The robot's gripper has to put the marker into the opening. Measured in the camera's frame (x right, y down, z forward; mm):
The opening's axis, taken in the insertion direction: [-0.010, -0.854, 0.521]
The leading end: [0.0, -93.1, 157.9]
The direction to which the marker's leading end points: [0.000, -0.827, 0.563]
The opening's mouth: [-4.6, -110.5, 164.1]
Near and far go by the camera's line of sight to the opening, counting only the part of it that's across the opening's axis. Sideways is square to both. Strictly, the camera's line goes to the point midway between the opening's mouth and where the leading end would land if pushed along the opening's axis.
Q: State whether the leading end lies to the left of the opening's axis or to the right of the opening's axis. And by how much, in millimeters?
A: Right, 4 mm
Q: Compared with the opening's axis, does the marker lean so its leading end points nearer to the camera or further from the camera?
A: Further
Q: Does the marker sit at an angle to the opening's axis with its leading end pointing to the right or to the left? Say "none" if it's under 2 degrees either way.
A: none
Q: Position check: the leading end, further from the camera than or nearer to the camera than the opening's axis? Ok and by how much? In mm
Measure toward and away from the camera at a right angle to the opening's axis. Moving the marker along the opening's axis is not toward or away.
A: Further, 4 mm
